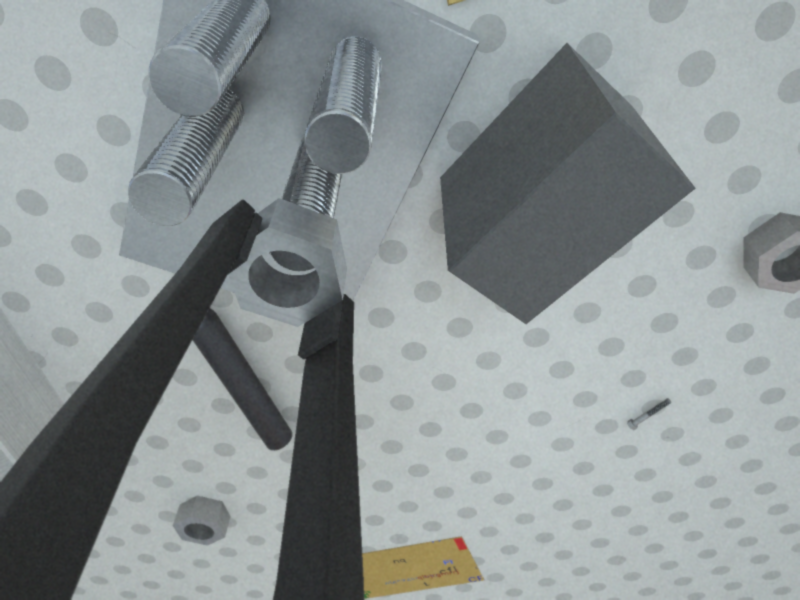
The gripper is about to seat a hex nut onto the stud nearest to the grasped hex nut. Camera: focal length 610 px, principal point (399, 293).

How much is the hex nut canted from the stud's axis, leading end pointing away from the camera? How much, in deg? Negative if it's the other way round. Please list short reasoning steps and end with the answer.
If it were straight, the hex nut would be seen about 35° from end-on
It's seen about 35° from end-on
Its back end leans 35 - 35 = 0°
Answer: 0

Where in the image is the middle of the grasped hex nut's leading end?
(292, 248)

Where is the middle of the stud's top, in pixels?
(297, 248)

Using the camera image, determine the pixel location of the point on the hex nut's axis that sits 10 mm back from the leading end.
(286, 271)

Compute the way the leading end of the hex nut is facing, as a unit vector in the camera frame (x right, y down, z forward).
[0.02, -0.61, 0.79]

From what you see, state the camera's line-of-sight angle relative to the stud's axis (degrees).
35°

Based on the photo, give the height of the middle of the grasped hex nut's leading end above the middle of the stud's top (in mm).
1.4 mm

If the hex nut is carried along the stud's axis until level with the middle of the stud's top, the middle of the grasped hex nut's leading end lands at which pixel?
(293, 245)
